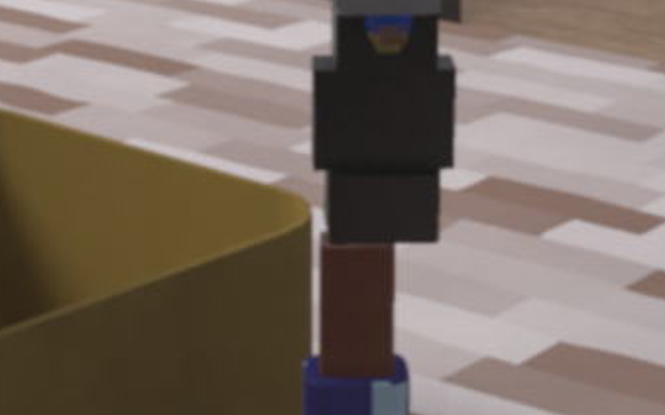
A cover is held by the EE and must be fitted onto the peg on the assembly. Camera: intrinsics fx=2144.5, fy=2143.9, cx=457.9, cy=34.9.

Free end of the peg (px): (357, 238)
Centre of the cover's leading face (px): (381, 230)
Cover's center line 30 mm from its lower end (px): (383, 65)
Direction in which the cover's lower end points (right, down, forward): [-0.02, 0.97, 0.26]
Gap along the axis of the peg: 13.2 mm
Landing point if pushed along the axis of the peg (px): (380, 301)

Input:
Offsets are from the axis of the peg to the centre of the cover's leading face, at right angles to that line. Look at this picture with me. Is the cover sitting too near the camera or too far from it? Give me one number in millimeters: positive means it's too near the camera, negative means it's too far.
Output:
+32.8 mm

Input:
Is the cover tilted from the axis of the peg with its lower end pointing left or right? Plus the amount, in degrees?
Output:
0°

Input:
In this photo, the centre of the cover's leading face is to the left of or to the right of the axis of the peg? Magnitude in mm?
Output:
Right, 4.3 mm

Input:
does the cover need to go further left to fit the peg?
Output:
yes
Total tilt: 1°
